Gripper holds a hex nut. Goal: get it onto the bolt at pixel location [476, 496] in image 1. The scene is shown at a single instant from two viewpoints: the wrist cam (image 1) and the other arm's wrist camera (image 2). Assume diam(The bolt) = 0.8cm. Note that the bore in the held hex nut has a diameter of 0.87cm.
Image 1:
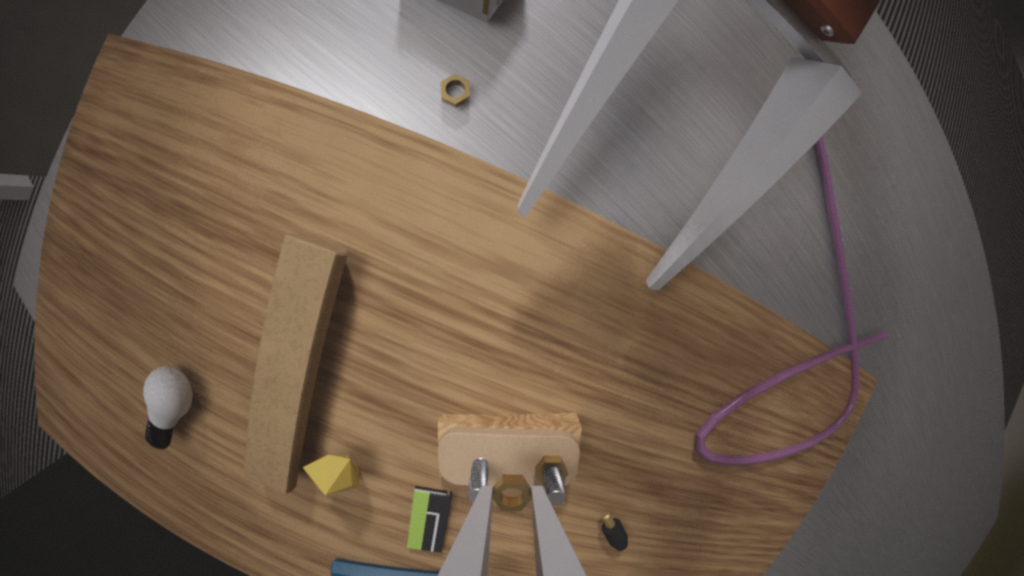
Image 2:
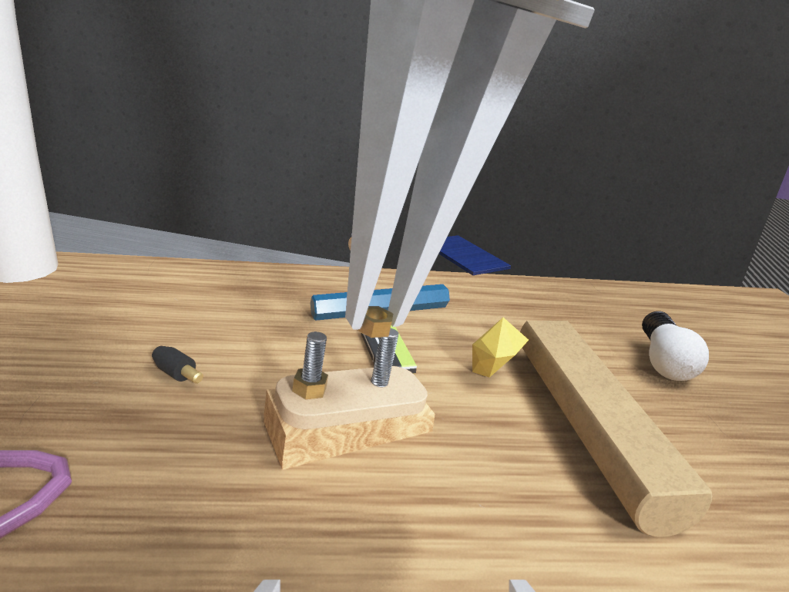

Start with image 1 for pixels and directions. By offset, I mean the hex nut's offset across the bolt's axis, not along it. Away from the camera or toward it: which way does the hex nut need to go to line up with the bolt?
away

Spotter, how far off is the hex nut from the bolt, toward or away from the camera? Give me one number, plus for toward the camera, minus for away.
+11.1 mm

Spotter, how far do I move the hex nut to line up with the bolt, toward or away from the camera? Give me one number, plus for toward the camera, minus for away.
-11.1 mm

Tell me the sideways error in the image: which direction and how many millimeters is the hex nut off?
Right, 13.6 mm

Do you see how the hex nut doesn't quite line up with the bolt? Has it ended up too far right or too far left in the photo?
It's ended up too far right.

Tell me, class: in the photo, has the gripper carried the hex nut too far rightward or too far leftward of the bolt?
It has carried it too far rightward.
